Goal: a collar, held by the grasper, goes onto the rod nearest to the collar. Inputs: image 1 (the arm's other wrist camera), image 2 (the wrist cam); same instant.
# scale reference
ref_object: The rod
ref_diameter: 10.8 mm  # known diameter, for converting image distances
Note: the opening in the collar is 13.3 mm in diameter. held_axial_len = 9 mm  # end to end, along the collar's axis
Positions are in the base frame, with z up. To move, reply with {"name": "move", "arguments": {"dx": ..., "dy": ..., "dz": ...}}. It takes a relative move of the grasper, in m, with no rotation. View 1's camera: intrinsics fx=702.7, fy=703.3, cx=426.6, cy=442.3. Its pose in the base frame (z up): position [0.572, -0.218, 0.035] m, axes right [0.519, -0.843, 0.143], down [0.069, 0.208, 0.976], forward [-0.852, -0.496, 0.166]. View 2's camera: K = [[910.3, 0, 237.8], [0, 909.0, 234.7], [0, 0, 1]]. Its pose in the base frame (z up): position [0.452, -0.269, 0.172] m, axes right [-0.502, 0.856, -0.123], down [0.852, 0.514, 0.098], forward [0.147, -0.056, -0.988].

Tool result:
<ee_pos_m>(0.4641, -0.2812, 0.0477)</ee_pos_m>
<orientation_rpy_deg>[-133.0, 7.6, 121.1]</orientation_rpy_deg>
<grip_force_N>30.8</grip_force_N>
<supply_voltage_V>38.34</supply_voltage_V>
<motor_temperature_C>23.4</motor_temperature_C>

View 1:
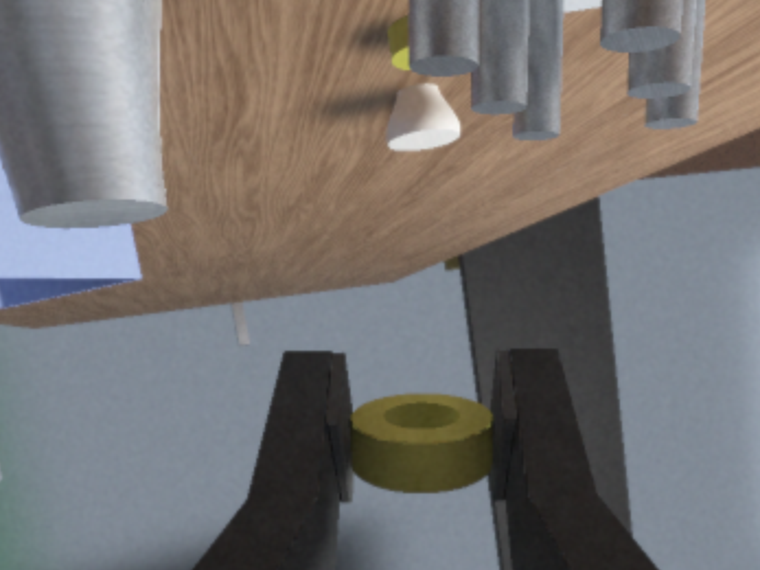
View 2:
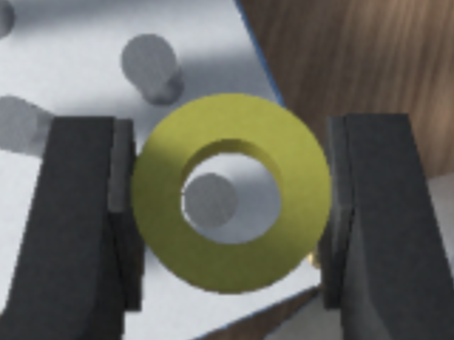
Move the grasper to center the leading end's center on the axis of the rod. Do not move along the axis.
{"name": "move", "arguments": {"dx": 0.0020, "dy": -0.0035, "dz": 0.0005}}
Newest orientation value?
[-133.0, 7.6, 121.1]
